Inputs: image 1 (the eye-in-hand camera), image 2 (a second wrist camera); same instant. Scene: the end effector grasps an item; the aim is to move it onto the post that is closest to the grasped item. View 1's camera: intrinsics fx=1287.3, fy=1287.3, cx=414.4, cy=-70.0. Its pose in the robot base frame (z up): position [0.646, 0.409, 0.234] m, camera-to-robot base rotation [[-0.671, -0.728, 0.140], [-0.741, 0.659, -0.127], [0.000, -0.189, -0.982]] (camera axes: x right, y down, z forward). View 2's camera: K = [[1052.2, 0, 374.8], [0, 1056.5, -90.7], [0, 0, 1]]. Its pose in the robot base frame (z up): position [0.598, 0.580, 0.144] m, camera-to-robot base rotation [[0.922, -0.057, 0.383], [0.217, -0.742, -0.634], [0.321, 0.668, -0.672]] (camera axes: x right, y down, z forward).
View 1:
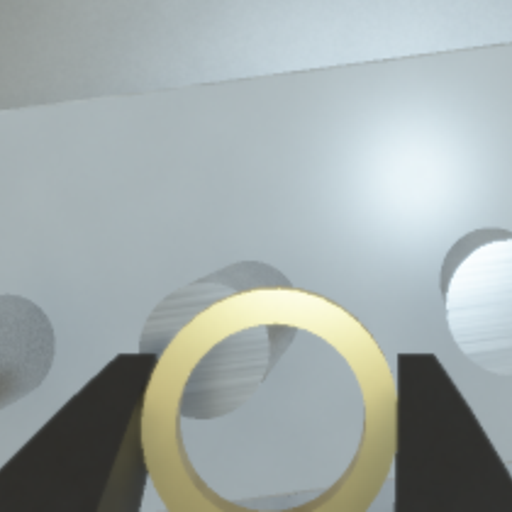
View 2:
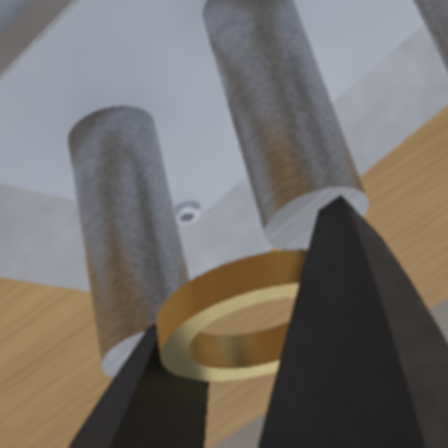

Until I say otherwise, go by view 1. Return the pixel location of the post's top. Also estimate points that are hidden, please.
(203, 350)
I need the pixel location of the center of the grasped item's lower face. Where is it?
(272, 413)
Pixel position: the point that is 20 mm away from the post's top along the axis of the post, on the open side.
(174, 374)
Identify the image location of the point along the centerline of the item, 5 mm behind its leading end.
(271, 421)
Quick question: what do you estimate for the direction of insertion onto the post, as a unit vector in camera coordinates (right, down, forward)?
[0.00, 0.19, 0.98]
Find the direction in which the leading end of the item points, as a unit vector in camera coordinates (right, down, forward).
[-0.07, 0.18, 0.98]
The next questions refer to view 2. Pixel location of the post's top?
(317, 219)
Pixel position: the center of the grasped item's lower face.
(259, 299)
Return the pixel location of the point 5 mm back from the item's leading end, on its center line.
(265, 333)
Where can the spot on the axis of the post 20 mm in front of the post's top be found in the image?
(358, 345)
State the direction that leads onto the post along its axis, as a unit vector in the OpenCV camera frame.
[-0.32, -0.67, 0.67]
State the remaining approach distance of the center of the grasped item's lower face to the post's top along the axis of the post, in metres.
0.0090 m
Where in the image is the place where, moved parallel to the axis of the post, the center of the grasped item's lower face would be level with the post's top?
(244, 244)
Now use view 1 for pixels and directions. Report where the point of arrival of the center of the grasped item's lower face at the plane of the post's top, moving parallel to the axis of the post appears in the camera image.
(280, 400)
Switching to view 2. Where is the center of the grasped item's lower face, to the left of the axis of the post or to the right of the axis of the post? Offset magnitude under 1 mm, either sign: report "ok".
left
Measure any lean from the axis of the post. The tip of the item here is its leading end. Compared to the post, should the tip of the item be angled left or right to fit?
Left.
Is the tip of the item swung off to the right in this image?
Yes.
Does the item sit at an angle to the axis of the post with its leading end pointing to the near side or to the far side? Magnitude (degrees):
2 deg to the near side
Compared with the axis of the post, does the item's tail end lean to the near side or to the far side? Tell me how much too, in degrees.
2 deg to the far side
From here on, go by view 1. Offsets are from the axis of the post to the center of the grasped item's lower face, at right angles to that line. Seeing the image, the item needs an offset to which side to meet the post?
The left
